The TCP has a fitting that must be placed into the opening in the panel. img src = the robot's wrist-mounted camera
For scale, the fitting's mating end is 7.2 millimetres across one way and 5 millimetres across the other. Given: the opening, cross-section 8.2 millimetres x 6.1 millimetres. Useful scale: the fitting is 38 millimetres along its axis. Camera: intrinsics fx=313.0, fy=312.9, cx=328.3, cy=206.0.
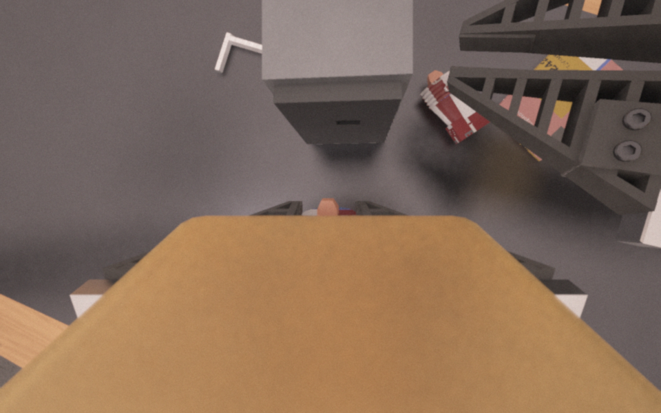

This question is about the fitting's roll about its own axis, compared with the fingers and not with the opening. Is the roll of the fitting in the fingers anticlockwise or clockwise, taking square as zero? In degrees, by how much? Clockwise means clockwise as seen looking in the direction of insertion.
Anticlockwise, 8°
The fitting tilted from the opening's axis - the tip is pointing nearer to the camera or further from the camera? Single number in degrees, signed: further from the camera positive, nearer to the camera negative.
-18
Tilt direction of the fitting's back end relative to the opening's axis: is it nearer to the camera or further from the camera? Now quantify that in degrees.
Further, 18°
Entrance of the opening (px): (348, 122)
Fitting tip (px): (327, 199)
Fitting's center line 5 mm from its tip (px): (328, 212)
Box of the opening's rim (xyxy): [336, 120, 360, 125]
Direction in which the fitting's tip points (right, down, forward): [-0.05, -0.95, -0.31]
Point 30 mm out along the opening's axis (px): (348, 207)
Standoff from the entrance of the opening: 27 mm
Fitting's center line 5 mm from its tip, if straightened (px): (327, 213)
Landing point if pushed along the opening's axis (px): (327, 124)
